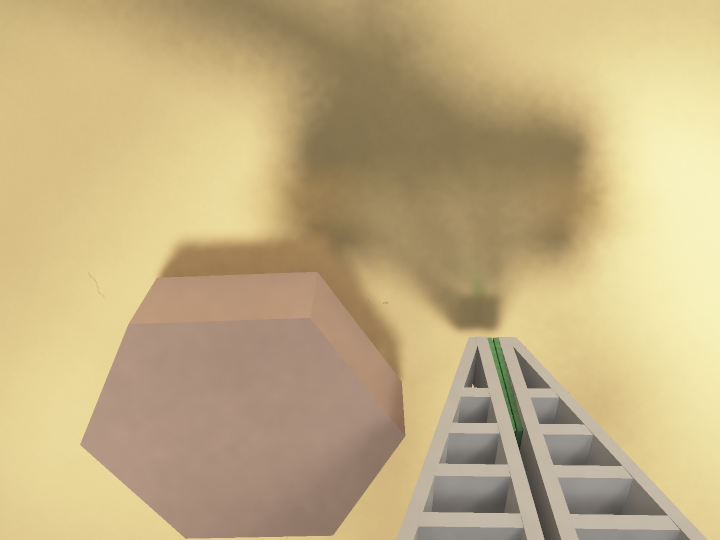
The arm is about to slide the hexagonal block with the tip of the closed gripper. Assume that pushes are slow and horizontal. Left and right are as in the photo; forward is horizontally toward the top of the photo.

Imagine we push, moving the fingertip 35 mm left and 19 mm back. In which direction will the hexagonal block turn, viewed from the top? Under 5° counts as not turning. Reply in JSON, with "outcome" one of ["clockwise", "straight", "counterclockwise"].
{"outcome": "clockwise"}

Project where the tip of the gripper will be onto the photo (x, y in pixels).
(330, 419)

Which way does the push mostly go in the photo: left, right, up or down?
left
